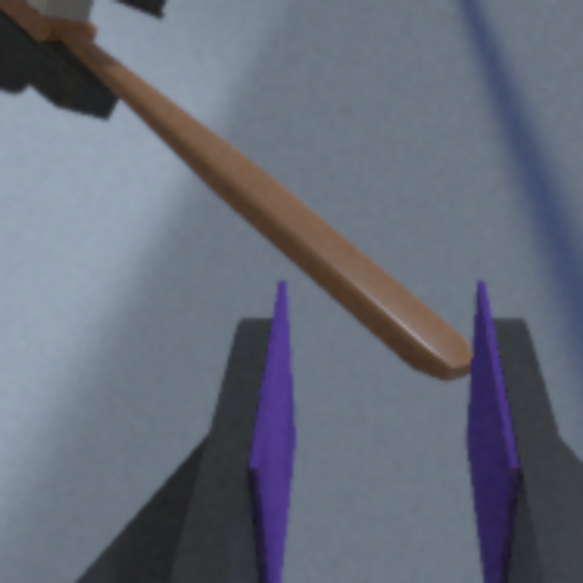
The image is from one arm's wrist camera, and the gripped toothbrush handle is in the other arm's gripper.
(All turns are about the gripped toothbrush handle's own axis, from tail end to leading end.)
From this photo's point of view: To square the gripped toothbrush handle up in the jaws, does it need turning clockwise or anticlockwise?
clockwise
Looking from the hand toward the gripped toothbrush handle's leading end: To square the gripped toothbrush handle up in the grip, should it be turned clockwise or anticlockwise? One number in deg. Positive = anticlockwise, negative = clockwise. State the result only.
10.1
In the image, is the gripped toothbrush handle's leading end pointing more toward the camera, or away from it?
toward
